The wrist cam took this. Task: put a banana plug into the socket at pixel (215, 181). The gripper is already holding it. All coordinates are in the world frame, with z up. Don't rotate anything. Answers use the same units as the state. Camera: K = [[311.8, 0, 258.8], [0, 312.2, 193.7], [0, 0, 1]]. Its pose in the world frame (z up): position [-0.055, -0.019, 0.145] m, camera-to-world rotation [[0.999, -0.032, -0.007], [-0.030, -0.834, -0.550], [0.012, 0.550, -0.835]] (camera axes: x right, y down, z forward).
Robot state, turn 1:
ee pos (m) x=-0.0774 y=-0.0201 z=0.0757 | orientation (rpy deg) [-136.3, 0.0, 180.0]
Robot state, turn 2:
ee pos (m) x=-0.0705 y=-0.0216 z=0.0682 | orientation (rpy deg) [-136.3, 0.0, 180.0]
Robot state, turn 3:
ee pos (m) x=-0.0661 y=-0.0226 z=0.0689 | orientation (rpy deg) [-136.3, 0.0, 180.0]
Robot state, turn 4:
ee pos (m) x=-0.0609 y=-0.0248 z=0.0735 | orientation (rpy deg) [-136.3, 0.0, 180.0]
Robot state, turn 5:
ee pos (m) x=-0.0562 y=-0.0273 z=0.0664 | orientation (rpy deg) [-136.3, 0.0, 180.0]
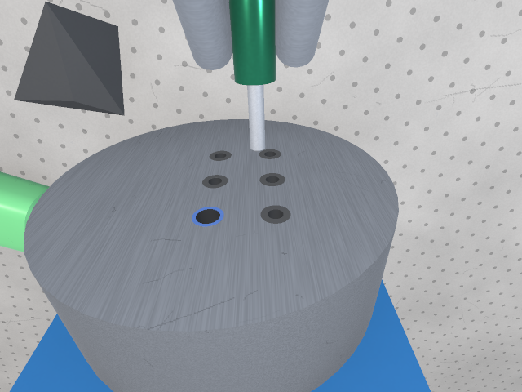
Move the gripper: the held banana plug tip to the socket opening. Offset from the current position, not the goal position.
x=-0.0143 y=-0.0153 z=-0.0098
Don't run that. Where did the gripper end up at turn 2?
x=-0.0705 y=-0.0216 z=0.0682
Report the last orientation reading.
[-136.3, 0.0, 180.0]
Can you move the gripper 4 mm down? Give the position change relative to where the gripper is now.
x=0.0000 y=0.0000 z=-0.0040
